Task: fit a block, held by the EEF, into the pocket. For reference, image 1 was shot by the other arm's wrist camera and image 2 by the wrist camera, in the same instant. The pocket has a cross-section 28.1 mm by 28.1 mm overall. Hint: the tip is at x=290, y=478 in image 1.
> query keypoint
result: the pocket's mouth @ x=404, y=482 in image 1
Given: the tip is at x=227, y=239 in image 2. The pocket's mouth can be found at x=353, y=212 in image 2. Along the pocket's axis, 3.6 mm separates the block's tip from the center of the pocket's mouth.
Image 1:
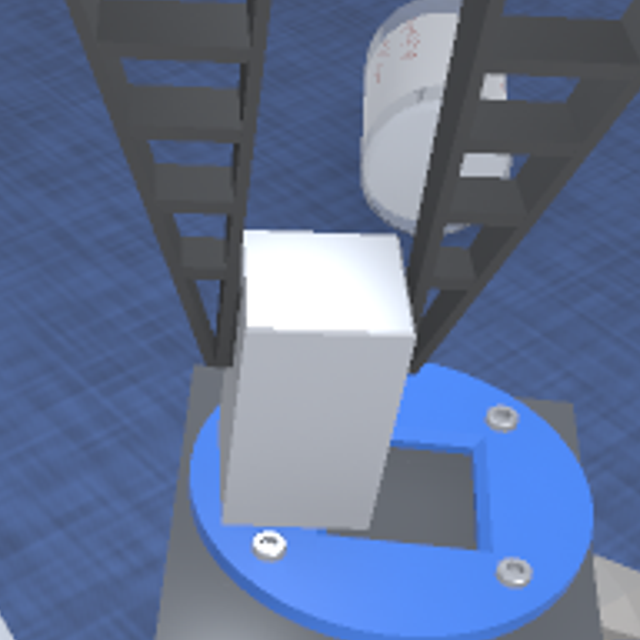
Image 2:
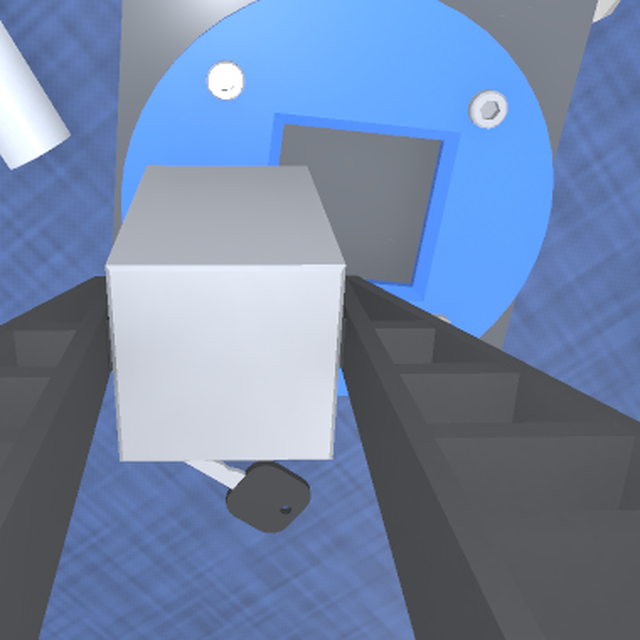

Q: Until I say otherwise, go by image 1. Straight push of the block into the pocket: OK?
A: No. Roll the block 6° clockwise, as seen from its tail end. Move the block 21 mm right and 9 mm away from the camera. Then slide it straight in.

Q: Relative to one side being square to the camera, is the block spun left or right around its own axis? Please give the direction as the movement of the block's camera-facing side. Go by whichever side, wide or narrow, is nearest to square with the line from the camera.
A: right

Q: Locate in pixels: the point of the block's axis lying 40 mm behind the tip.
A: x=322, y=294

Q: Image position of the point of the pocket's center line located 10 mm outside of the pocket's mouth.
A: x=414, y=442

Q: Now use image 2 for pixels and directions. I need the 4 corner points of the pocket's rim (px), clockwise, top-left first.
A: x=284, y=125, x=447, y=142, x=415, y=291, x=265, y=277

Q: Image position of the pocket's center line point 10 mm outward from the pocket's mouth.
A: x=363, y=232

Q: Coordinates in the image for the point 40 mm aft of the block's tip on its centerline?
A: x=226, y=358

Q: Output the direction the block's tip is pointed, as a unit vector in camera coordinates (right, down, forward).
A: [-0.03, -0.38, 0.92]

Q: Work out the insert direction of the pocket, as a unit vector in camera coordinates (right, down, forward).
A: [-0.03, -0.38, 0.93]

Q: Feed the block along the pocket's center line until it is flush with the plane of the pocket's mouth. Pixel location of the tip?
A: x=227, y=232

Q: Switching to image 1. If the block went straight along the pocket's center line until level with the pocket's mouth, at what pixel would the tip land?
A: x=288, y=492
